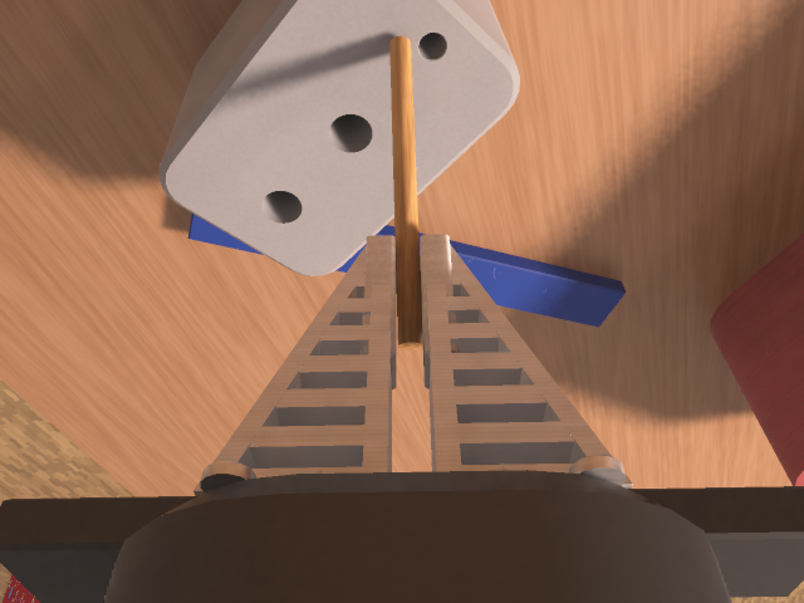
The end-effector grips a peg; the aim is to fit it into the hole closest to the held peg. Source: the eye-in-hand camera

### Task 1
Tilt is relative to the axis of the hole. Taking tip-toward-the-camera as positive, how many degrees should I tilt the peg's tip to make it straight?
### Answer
-24 degrees
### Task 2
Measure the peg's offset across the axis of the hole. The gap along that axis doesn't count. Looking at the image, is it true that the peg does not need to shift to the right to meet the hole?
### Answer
No
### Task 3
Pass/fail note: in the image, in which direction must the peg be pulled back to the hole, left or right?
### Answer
Right
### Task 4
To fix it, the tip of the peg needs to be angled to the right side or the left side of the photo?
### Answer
It needs to be angled to the left side.
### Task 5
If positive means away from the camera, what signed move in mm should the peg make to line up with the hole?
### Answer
+2.4 mm
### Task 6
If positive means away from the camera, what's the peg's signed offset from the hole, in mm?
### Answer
-2.4 mm
